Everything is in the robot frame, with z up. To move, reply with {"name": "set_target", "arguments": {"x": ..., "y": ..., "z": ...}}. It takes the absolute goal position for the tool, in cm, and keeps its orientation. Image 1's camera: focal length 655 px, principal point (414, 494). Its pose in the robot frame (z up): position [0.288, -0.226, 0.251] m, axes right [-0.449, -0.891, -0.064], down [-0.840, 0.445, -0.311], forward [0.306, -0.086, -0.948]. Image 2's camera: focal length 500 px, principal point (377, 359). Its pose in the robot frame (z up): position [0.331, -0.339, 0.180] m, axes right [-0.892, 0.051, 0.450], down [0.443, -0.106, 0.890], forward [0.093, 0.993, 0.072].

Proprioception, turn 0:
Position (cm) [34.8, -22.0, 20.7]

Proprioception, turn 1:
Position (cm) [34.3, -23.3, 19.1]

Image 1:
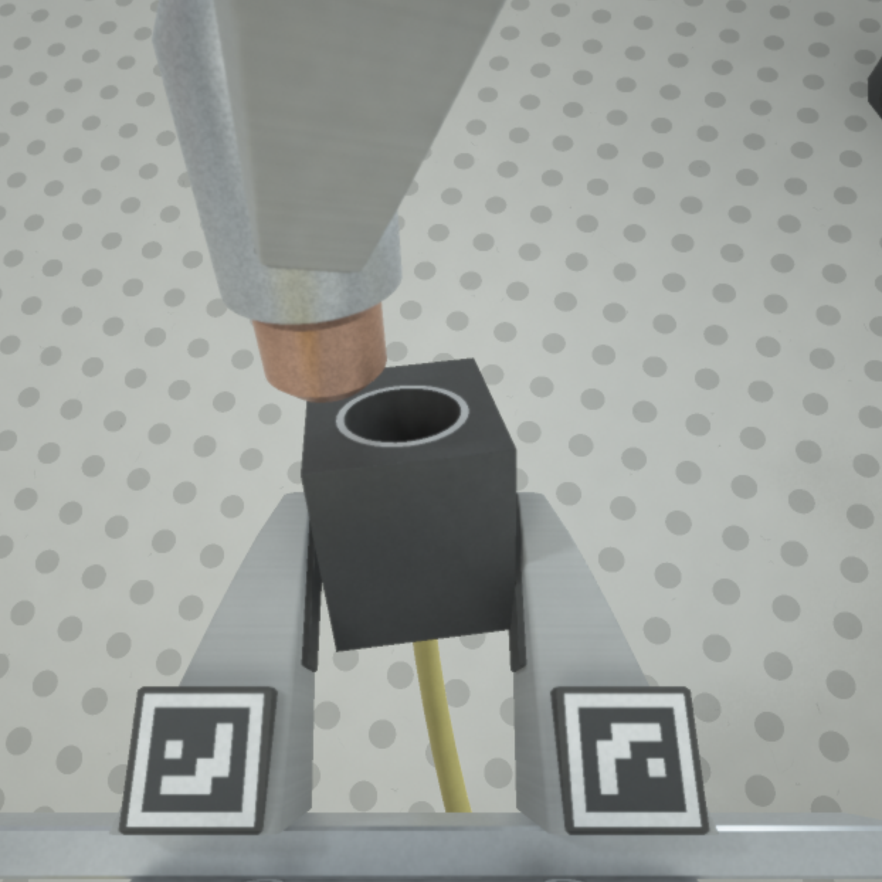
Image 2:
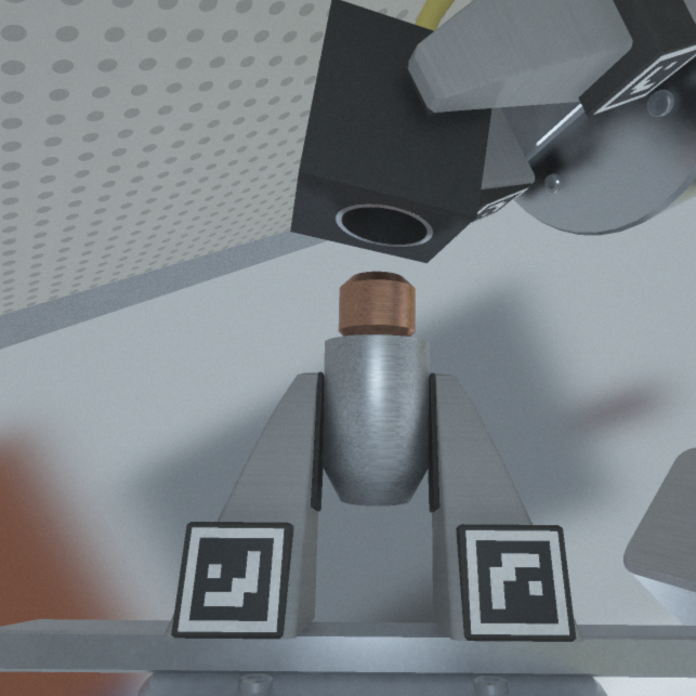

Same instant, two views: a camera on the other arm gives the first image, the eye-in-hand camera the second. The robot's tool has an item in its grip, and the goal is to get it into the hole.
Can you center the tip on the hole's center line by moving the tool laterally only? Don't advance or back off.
{"name": "set_target", "arguments": {"x": 34.1, "y": -24.3, "z": 18.9}}

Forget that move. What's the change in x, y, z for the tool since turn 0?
[-0.5, -1.3, -1.6]
